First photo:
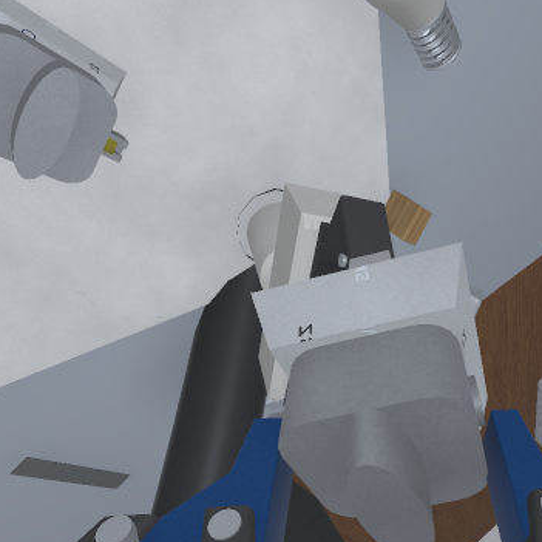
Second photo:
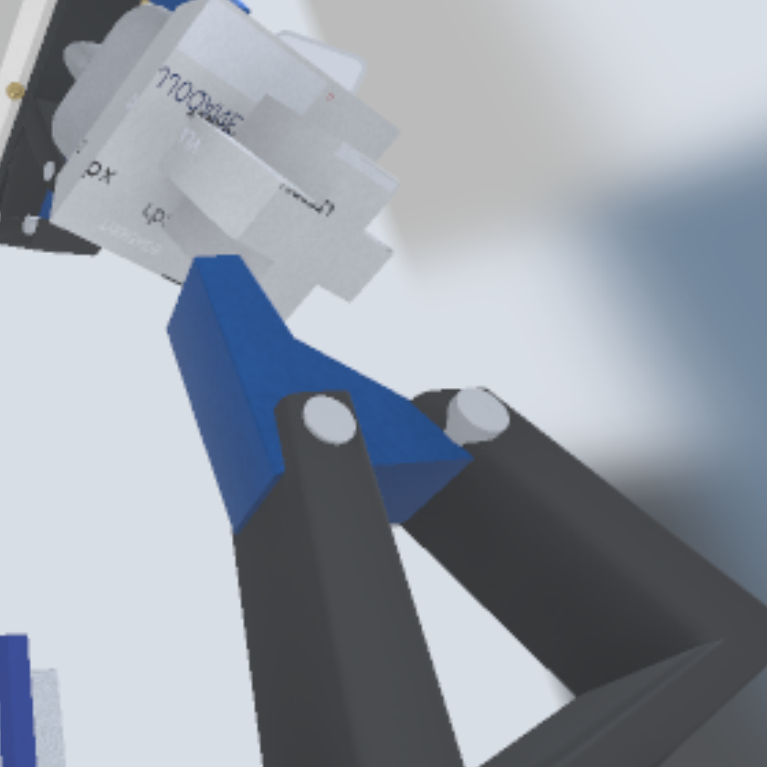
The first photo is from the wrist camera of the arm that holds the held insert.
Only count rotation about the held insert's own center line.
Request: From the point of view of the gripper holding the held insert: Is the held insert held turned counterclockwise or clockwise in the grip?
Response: counterclockwise
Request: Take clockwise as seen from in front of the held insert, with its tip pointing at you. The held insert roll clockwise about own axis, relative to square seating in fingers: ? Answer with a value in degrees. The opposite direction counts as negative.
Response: 15.8
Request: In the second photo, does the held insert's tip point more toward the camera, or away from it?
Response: toward
